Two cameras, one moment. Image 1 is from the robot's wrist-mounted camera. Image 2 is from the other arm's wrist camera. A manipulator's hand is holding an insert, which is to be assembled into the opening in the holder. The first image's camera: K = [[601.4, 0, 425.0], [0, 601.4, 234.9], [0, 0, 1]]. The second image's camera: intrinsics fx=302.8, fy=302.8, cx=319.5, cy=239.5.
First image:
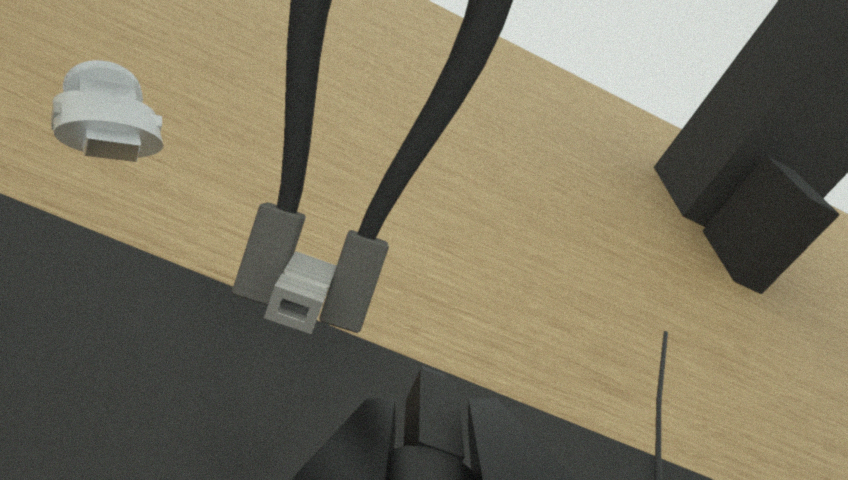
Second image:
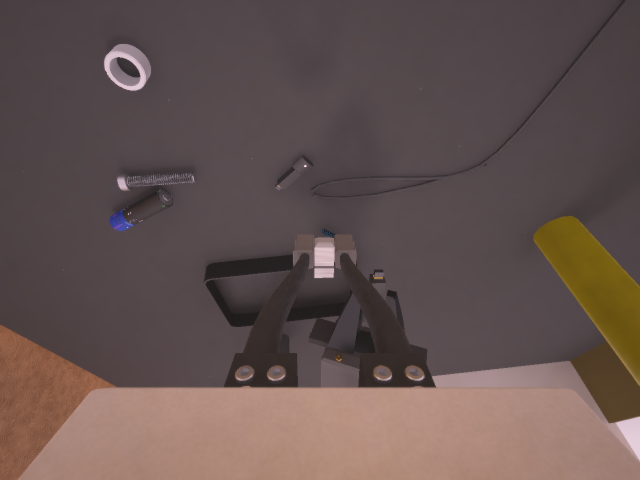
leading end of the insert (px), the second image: (379, 270)
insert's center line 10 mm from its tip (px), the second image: (377, 283)
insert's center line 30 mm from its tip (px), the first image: (432, 466)
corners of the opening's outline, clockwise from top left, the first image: (281, 298), (309, 307), (304, 321), (277, 312)
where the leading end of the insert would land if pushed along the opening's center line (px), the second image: (379, 268)
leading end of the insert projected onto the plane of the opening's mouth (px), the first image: (431, 370)
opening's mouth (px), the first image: (293, 310)
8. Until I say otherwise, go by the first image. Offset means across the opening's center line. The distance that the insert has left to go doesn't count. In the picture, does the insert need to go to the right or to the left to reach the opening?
It needs to go to the left.
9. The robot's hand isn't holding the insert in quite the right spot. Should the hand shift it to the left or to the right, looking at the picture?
It should shift it to the left.
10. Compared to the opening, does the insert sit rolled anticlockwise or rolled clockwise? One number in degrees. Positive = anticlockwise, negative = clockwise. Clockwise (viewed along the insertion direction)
-1
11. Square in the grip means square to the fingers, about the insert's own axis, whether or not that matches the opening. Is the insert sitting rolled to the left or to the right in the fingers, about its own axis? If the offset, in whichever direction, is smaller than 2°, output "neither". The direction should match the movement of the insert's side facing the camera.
right
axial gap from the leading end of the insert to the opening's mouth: 2.0 mm
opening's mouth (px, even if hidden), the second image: (323, 272)
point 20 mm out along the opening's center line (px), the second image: (323, 296)
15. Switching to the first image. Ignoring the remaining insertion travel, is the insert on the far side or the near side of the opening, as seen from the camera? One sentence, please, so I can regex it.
It is on the far side.
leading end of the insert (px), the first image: (431, 375)
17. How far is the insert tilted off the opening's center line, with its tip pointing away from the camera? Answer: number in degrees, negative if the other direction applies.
0
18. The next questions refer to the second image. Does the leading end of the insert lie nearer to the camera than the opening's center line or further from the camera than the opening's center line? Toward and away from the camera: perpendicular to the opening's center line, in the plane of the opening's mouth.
further
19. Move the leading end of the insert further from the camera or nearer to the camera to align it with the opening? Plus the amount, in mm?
nearer, 8.9 mm
